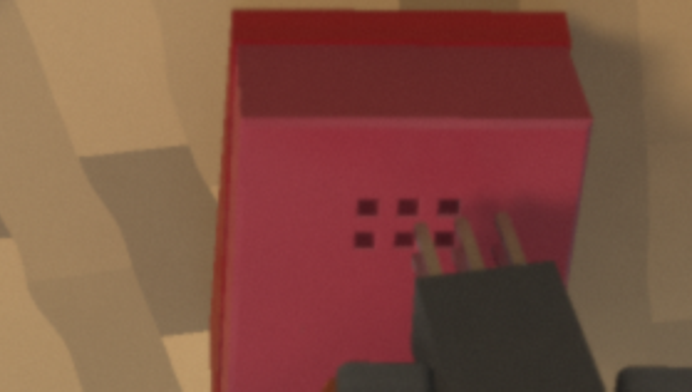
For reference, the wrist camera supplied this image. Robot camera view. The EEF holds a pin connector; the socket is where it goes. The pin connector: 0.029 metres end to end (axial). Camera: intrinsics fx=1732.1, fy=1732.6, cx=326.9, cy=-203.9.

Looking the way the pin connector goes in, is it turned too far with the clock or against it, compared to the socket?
Against it
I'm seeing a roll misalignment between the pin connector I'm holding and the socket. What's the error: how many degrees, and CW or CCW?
3° CCW
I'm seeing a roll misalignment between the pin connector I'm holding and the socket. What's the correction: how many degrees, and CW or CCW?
3° CW
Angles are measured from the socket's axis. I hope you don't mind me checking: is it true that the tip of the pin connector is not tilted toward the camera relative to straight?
No
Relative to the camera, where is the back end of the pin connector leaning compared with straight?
Away from the camera
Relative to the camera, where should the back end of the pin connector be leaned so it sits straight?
Toward the camera
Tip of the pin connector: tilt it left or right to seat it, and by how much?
Right by 5°
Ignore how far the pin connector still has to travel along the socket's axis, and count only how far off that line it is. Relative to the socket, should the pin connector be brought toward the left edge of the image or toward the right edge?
It should be brought toward the left edge.
